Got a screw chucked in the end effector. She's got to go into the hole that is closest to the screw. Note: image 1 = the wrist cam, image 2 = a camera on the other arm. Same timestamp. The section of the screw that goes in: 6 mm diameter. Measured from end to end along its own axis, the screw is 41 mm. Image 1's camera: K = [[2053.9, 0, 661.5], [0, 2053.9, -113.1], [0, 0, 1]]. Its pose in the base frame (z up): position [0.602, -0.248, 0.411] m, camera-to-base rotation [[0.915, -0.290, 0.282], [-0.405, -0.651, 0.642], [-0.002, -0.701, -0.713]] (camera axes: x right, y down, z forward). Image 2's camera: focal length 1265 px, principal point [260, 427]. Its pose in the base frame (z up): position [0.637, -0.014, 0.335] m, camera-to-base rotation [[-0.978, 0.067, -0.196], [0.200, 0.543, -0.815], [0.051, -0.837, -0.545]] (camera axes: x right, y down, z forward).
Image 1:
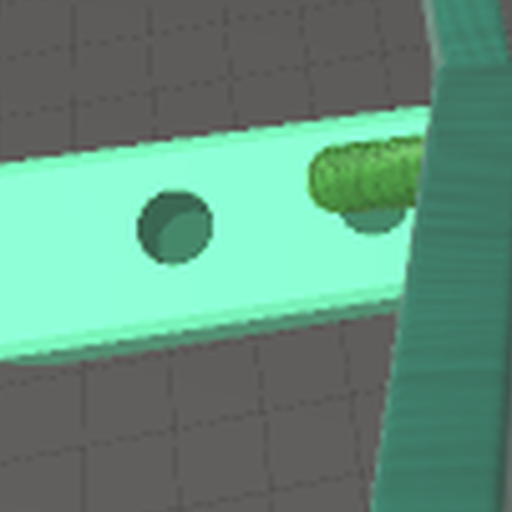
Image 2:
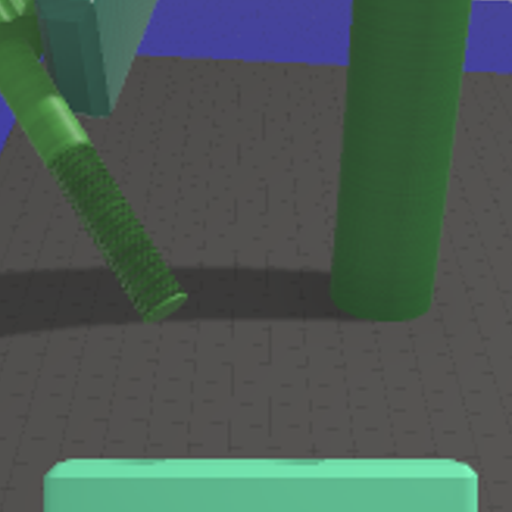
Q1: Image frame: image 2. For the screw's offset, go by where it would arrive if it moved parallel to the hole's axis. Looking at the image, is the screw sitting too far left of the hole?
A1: No

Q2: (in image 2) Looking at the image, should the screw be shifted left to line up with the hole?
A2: Yes

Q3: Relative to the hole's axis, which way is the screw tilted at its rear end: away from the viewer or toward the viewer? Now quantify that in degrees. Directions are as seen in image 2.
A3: away, 10 degrees

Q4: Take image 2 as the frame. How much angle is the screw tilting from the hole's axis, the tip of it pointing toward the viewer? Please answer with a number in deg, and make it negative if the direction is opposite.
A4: 10

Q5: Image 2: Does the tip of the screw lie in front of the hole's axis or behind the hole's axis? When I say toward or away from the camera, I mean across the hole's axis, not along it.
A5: in front

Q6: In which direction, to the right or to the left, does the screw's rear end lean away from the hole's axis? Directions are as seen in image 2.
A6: left

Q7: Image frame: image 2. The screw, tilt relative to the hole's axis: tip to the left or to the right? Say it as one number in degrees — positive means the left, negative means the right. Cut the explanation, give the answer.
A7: -31
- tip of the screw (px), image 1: [333, 179]
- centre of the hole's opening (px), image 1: [373, 198]
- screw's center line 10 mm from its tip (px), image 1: [399, 173]
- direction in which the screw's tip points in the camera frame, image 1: [-0.66, 0.16, 0.73]
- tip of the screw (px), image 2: [166, 310]
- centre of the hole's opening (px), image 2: [134, 461]
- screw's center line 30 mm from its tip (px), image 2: [30, 93]
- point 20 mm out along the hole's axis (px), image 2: [134, 286]
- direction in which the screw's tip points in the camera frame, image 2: [0.53, 0.84, -0.09]
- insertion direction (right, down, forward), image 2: [0.00, 1.00, 0.02]
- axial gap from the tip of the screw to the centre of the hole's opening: 17 mm
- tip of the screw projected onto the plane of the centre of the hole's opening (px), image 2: [166, 461]
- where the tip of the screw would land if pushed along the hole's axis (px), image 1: [333, 197]

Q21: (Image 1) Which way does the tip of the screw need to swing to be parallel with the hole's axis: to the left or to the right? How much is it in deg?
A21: right, 33 degrees

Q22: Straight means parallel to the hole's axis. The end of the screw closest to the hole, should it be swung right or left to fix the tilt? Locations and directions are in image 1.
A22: It should be swung right.
